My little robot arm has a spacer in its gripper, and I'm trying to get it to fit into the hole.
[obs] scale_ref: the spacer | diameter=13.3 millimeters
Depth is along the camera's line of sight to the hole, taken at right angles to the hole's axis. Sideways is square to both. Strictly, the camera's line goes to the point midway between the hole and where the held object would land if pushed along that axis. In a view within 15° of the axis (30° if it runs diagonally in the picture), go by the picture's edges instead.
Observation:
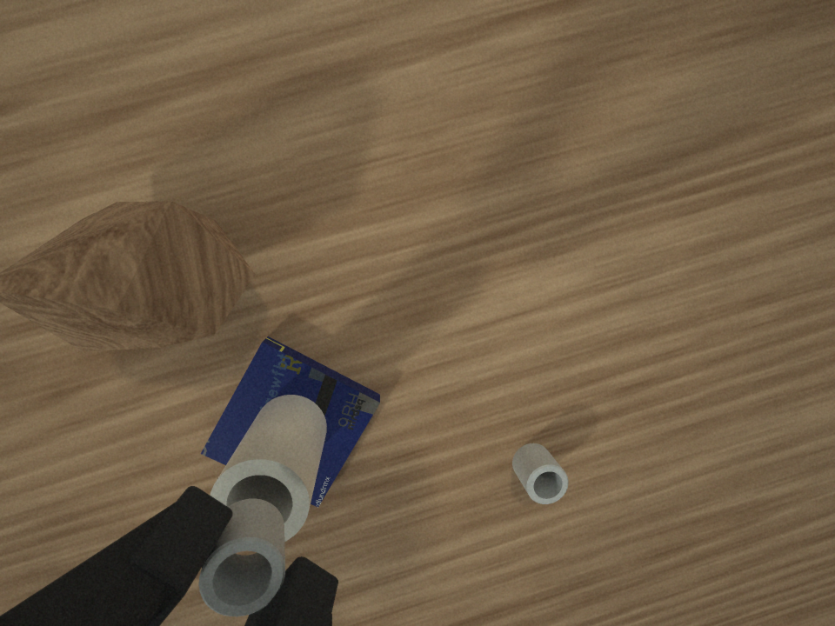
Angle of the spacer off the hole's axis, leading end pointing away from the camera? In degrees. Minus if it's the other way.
11
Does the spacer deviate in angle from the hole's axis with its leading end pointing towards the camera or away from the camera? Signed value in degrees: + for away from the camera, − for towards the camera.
11
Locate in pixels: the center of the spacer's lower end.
(248, 532)
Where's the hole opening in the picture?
(259, 504)
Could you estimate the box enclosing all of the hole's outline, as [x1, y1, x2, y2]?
[226, 475, 292, 533]
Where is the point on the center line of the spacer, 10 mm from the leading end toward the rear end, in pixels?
(245, 561)
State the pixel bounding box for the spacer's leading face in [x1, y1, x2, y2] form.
[211, 498, 284, 565]
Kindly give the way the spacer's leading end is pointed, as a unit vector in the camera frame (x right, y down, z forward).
[-0.29, -0.05, 0.95]
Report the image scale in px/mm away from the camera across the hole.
4.3
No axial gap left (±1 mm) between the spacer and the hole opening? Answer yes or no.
no
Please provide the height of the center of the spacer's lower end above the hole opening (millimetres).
9.3 mm
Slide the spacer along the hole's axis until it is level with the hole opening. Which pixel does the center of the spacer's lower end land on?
(260, 504)
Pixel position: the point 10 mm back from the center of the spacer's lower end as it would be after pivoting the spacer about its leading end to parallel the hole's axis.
(233, 569)
